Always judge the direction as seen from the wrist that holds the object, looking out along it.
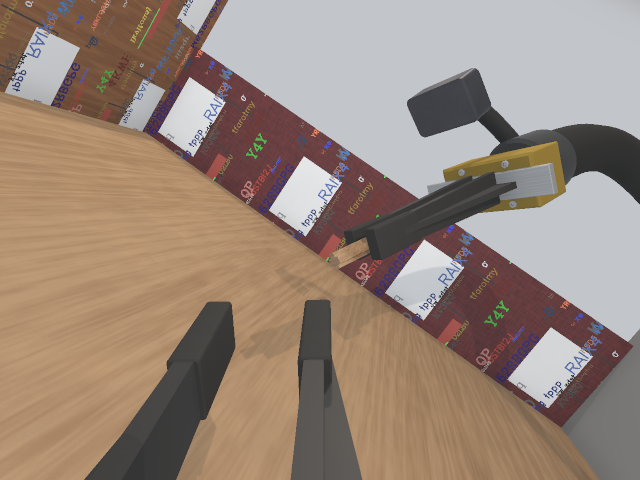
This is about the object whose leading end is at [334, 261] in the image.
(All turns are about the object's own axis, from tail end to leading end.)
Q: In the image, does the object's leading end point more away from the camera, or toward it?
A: Toward

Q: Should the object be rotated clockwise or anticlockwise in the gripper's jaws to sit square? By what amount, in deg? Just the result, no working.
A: 13.5° anticlockwise
